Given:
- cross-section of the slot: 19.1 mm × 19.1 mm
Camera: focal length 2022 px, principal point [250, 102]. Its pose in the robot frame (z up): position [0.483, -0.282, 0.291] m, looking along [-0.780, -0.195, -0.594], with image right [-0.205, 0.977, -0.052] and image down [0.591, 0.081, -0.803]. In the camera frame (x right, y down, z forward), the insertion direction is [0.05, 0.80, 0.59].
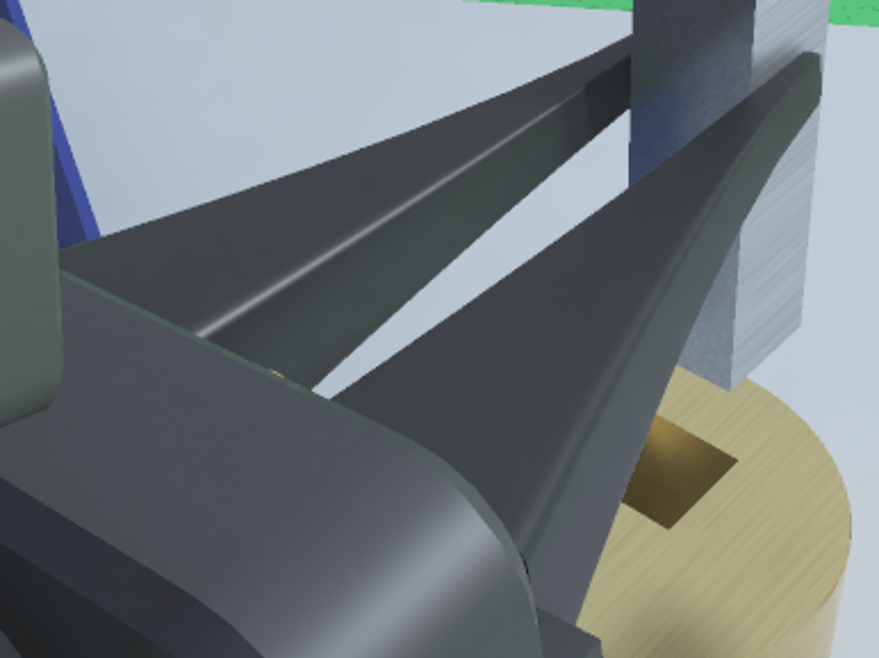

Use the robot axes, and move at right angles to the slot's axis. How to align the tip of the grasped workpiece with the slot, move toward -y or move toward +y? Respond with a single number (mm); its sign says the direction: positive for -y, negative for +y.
6.4
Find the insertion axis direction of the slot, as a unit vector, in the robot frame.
[0.00, 0.00, -1.00]
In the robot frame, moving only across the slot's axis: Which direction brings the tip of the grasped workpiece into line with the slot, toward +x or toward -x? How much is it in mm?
7.8 mm -x
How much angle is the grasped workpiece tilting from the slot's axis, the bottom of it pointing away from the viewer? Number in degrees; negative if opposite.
-1
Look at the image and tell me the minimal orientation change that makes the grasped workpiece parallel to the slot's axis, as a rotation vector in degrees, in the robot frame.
[-2, 1, 0]
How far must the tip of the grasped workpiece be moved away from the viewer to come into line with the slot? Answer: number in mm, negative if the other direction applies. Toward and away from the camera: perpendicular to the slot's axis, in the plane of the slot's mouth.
7.6
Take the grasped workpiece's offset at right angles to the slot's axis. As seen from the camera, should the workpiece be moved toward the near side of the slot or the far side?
far
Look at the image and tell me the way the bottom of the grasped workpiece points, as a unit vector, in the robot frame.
[0.03, 0.04, -1.00]
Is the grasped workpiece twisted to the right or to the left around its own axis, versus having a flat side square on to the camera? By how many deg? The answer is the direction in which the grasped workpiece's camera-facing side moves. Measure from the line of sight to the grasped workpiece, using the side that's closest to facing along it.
32° left
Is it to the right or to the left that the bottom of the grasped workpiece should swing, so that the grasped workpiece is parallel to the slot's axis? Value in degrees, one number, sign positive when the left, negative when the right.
2
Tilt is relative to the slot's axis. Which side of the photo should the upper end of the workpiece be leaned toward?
The right.
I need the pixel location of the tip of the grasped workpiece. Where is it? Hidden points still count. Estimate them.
[711, 336]
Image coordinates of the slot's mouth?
[652, 464]
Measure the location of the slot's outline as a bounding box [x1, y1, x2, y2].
[566, 403, 738, 530]
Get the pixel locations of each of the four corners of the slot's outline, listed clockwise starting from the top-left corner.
[566, 469], [637, 403], [738, 460], [668, 530]
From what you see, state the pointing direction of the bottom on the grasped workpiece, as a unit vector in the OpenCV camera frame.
[0.09, 0.82, 0.57]
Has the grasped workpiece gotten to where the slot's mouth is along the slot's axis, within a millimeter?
no
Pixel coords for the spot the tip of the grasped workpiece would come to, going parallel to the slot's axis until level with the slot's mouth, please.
[692, 506]
